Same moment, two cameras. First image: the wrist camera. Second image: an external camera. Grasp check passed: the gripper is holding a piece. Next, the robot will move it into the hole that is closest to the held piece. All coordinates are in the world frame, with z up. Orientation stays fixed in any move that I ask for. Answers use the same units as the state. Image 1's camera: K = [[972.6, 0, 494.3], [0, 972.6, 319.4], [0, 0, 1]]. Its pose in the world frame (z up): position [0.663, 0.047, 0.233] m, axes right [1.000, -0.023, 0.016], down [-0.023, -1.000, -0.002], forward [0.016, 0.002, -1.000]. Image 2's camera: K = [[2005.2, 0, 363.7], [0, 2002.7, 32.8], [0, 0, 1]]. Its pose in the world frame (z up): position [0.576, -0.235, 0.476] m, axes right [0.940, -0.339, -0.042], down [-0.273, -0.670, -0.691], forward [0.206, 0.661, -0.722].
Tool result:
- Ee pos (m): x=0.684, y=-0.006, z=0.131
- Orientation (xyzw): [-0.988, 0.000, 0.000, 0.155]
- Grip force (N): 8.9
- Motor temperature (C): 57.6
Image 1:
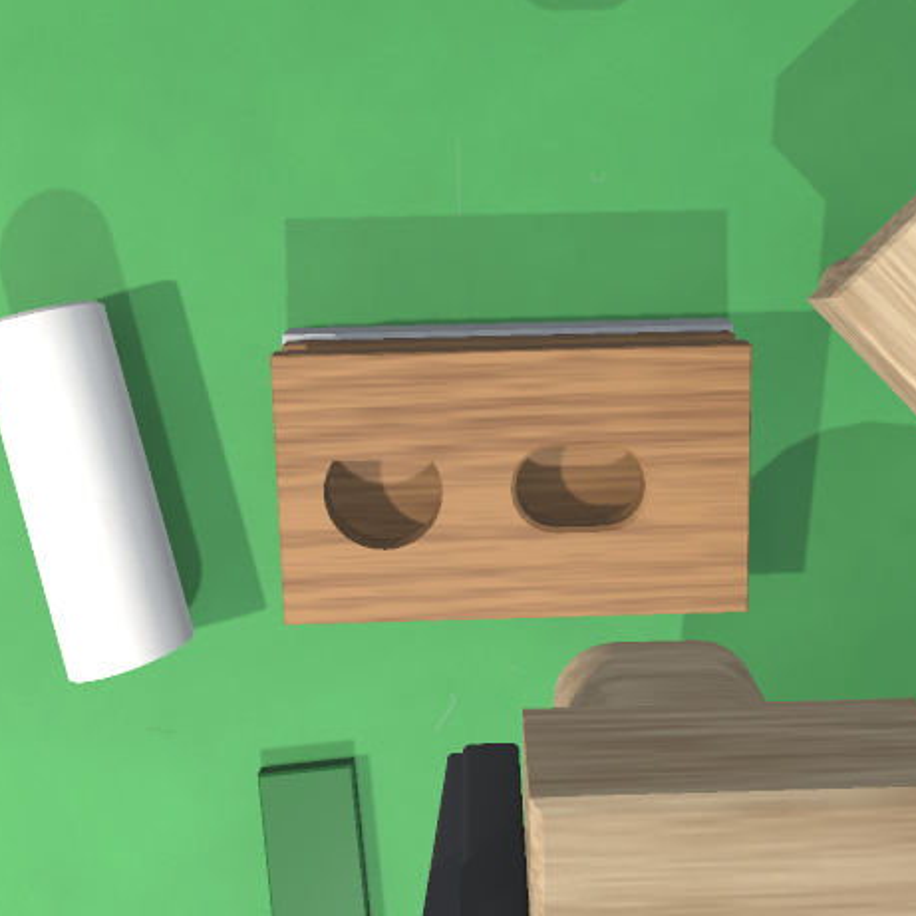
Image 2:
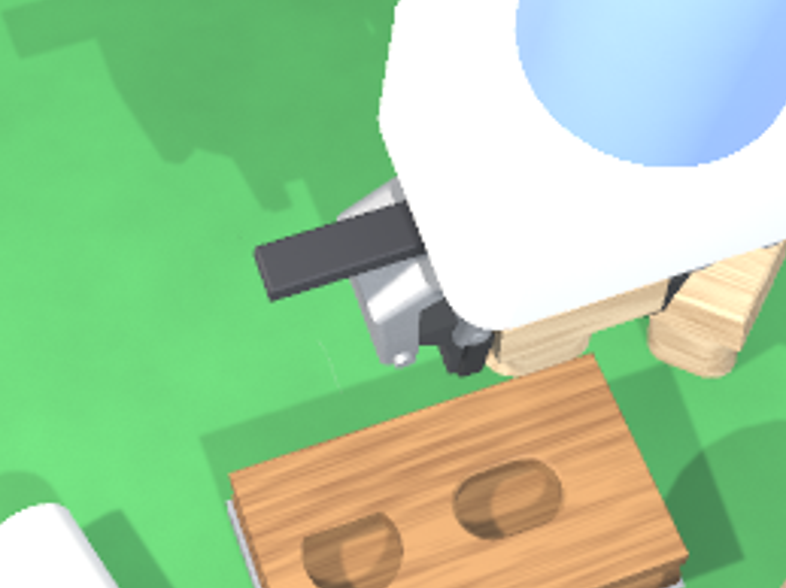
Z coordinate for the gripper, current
0.131

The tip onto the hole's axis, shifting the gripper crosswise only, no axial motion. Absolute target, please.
x=0.684, y=-0.006, z=0.131

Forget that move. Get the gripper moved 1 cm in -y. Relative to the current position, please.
x=0.000, y=-0.010, z=0.000
